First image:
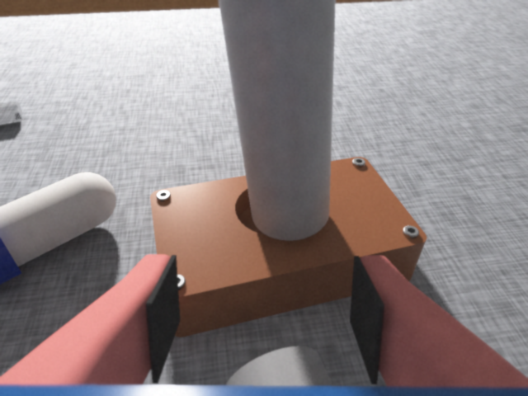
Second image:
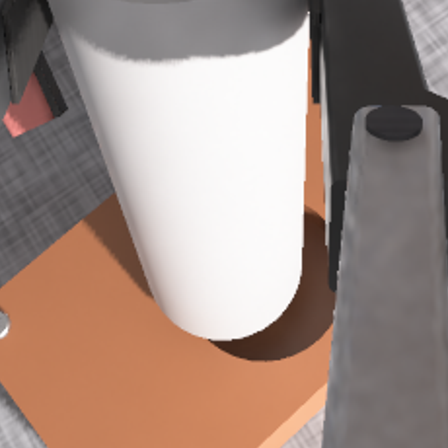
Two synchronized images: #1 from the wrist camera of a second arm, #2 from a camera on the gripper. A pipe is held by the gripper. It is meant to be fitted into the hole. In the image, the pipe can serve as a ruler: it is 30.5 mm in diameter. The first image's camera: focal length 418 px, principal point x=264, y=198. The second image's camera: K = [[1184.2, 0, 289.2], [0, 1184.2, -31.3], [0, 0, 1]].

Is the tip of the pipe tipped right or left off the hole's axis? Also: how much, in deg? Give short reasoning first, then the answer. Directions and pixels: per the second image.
Tip at x=224, y=261
50 mm back along its center line: x=209, y=165
If it were straight, that would be at x=186, y=188
The difference has a component of 21.8 px right
At about 6.24 px/mm, that's 21.8 / 6.24 = 3.5 mm
Its top leans asin(3.5 / 50) = 4° that way, so its tip points left
So: 4° left

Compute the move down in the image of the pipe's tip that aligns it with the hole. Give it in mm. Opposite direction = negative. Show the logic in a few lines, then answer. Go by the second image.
Tip at x=224, y=261, hole at x=264, y=275
Gap along the axis ≈ 2.8 mm
Pushed straight in, it lands at x=226, y=264
Its miss has a component of 11.9 px up in the image
Scale that way ≈ 5.1 px/mm
Offset = 11.9 / 5.1 = 2.3 mm
So: 2.3

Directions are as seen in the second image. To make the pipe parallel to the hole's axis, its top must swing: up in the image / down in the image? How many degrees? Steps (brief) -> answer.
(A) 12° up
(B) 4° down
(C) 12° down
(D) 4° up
Tip at x=224, y=261
50 mm back along its center line: x=209, y=165
If it were straight, that would be at x=186, y=188
The difference has a component of 22.7 px up in the image
At about 6.11 px/mm, that's 22.7 / 6.11 = 3.7 mm
Its top leans asin(3.7 / 50) = 4° that way, so its tip points down in the image
So: B
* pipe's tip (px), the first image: x=290, y=210
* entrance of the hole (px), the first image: x=274, y=206
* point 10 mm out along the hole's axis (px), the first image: x=275, y=187
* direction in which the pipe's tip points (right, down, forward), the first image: [0.09, 0.72, 0.69]
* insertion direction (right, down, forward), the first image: [-0.01, 0.75, 0.66]
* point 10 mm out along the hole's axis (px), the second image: x=259, y=264
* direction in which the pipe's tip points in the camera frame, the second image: [0.00, 0.52, 0.86]
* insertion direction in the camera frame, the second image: [0.07, 0.45, 0.89]
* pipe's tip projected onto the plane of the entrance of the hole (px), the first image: x=290, y=216
